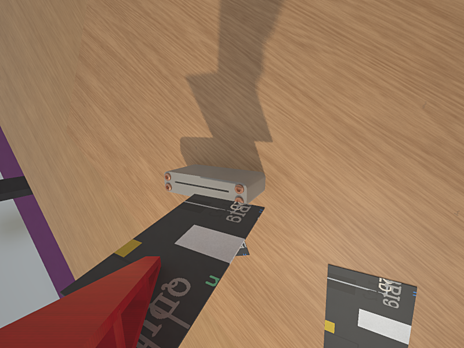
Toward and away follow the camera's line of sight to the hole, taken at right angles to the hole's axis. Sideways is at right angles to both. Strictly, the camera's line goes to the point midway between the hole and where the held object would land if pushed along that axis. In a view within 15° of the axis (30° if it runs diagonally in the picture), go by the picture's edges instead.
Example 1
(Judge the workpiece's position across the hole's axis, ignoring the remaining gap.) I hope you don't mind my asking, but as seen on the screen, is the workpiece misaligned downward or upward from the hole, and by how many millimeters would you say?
Downward, 18 mm

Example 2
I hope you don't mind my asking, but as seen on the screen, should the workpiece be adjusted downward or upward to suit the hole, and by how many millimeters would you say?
Upward, 18 mm

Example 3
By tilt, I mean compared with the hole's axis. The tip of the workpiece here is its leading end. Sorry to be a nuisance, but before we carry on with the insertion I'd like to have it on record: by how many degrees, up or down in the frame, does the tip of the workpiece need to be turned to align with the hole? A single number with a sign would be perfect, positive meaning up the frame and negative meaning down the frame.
-9°

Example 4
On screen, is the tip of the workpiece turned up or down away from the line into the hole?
up

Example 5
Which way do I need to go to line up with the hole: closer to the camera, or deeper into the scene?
Deeper into the scene.

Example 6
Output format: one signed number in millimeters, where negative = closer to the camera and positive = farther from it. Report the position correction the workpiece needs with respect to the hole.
27
